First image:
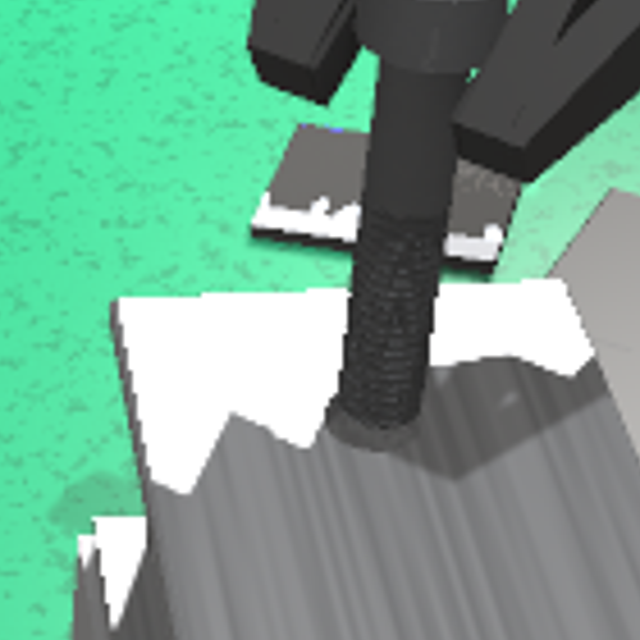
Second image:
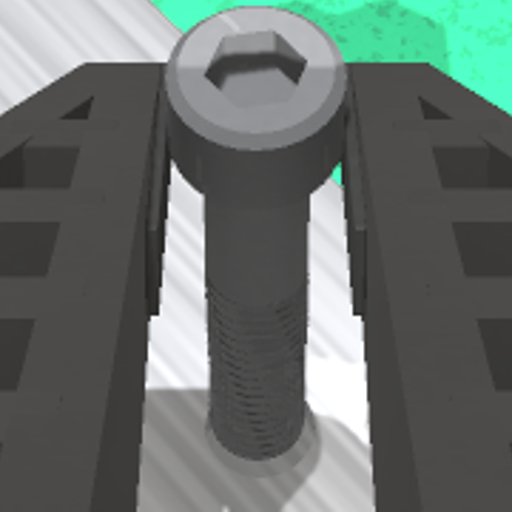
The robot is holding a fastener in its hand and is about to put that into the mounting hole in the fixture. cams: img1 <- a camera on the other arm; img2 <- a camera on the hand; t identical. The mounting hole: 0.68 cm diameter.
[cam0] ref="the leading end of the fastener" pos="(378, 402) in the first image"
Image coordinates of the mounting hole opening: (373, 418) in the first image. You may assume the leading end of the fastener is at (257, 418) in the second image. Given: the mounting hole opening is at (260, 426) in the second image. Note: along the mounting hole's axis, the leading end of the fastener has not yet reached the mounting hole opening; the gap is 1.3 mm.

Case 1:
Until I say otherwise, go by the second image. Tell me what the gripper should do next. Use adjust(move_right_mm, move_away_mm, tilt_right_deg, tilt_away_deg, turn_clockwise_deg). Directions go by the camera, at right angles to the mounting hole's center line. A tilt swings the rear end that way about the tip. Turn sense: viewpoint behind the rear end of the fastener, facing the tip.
adjust(0.2, 0.2, 0, 0, 0)
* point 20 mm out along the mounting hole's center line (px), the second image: (260, 244)
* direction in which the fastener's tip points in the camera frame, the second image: [0.00, 0.72, 0.70]
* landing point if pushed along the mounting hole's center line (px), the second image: (257, 429)
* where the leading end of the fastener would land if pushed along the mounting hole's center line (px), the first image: (376, 417)
